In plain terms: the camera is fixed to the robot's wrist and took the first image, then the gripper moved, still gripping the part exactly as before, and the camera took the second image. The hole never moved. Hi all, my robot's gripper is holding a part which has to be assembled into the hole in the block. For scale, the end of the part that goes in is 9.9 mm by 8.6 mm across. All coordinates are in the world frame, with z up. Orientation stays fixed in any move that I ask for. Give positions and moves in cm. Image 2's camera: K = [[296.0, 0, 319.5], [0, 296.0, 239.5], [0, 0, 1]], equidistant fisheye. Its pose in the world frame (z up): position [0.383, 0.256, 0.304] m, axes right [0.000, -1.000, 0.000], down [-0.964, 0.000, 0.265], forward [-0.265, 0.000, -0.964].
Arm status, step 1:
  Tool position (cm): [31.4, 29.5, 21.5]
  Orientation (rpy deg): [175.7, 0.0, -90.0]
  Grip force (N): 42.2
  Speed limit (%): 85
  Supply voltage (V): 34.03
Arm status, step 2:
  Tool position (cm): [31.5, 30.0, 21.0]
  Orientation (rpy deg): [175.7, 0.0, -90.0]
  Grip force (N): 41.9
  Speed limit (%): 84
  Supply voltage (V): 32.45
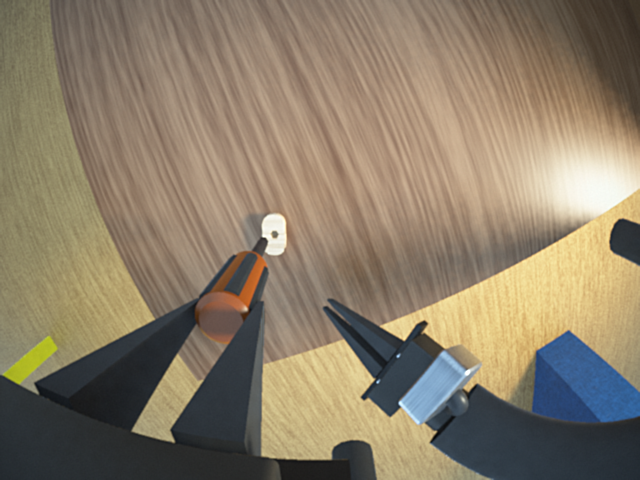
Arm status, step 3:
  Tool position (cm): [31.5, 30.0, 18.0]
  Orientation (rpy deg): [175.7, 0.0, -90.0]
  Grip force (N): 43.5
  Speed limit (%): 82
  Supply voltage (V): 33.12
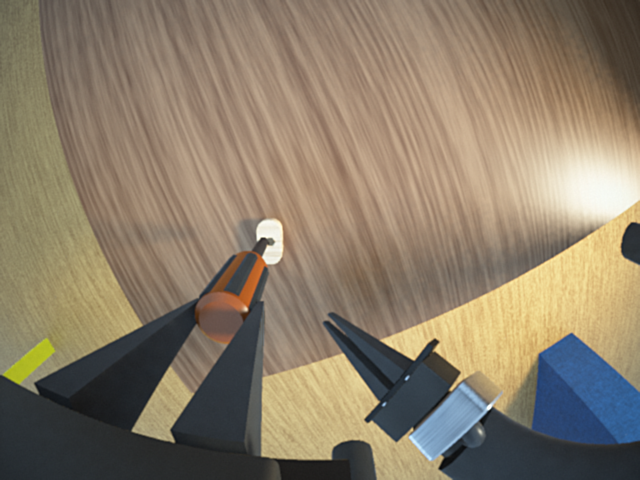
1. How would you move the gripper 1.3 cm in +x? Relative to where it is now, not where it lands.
[1.3, 0.0, 0.0]

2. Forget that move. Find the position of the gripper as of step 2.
[31.5, 30.0, 21.0]
